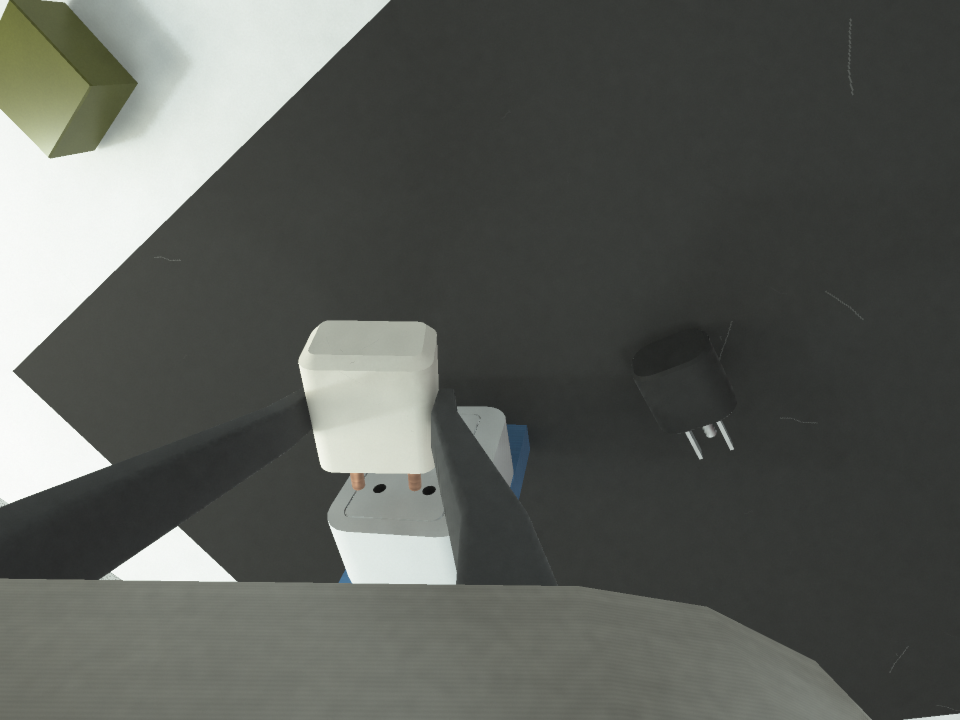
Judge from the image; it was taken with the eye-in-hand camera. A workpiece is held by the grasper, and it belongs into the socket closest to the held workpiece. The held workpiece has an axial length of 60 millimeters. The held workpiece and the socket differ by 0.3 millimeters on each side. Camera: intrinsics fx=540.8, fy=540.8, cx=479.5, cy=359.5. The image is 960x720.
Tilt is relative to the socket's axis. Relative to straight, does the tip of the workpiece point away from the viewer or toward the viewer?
away
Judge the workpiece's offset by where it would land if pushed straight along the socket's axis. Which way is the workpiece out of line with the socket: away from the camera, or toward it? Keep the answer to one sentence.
It is out of line toward the camera.
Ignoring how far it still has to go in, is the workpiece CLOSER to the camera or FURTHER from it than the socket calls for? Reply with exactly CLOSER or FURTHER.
CLOSER
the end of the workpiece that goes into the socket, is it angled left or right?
left
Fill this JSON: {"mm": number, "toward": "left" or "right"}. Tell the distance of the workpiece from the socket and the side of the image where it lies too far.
{"mm": 5.3, "toward": "left"}
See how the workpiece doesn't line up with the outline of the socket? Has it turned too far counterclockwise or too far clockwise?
counterclockwise
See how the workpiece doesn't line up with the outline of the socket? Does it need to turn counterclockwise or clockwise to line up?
clockwise
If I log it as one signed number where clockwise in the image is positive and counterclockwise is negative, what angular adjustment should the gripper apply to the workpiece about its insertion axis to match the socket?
12°
